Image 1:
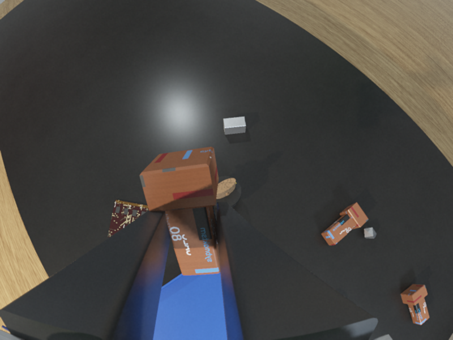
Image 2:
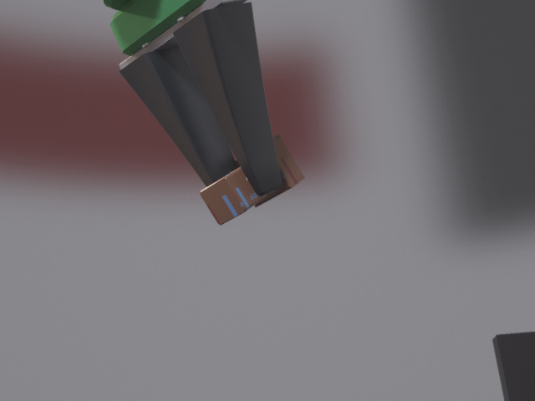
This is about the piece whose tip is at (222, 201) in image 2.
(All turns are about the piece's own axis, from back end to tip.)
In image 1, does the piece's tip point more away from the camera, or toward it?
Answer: away

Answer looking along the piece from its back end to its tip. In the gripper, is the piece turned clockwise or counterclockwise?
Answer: clockwise

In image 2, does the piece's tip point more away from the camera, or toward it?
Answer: toward

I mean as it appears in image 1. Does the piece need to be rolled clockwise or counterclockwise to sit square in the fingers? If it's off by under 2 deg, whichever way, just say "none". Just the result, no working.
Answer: counterclockwise
